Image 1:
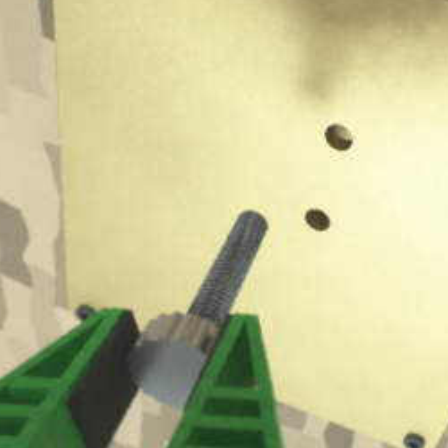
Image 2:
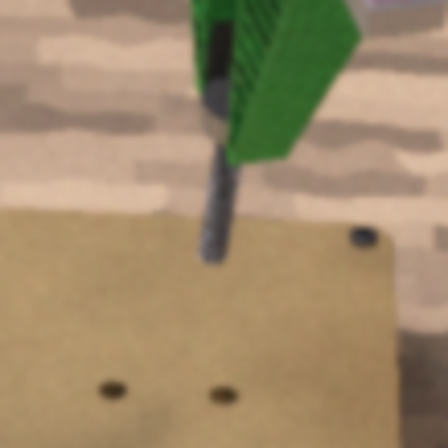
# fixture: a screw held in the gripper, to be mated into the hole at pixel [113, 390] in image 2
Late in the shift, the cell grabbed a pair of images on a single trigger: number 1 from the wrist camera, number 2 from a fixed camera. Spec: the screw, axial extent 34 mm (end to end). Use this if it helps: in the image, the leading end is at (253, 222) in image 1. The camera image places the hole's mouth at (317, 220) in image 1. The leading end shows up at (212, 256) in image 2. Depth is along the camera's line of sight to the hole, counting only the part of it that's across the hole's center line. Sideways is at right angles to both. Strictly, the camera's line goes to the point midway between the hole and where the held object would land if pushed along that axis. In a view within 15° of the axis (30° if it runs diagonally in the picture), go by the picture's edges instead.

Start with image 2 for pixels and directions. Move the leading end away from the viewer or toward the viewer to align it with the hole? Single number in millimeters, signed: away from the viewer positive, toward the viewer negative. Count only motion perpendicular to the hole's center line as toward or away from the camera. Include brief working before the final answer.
Image 2: leading end at (212, 256), hole at (113, 390)
Image 1: leading end at (253, 222), hole at (317, 220)
Let g be the gap along the axis, d the offset away from image 2's camera, and s the offset to the right in image 2
s ≈ 15.7 mm
In image 2 it looks 22.7 mm out along the axis: 0.78 g + 0.62 d - 0.01 s = 22.7
In image 1 it looks -8.1 mm across the axis (right is positive): -0.98 d - 0.22 s = -8.1
Solving: g = 25.5 mm, d = 4.7 mm
=> -4.7
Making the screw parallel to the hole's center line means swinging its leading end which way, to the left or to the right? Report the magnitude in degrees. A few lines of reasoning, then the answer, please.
Leading end at (212, 256)
20 mm back along its center line: (226, 166)
If it were straight, that would be at (217, 156)
The difference has a component of 9.3 px to the right
At about 6.18 px/mm, that's 9.3 / 6.18 = 1.5 mm
Its back end leans asin(1.5 / 20) = 4° that way, so its leading end points to the left
=> 4 degrees right
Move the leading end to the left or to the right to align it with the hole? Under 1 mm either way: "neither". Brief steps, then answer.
Leading end at (212, 256), hole at (113, 390)
Gap along the axis ≈ 25.4 mm
Pushed straight in, it lands at (205, 376)
Its miss has a component of 92.2 px to the right
Scale that way ≈ 5.87 px/mm
Offset = 92.2 / 5.87 = 15.7 mm
=> left
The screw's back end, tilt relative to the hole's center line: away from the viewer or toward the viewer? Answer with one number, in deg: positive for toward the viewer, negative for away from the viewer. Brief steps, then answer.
If it were straight, the screw would be seen about 54° from end-on
It's seen about 47° from end-on
Its back end leans 54 - 47 = 7° toward the viewer, so its leading end points away from the viewer
=> 7
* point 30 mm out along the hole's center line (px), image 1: (257, 322)
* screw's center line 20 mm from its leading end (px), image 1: (212, 303)
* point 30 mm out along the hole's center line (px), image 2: (117, 247)
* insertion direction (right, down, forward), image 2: [-0.02, 0.75, 0.66]
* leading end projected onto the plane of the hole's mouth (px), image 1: (308, 142)
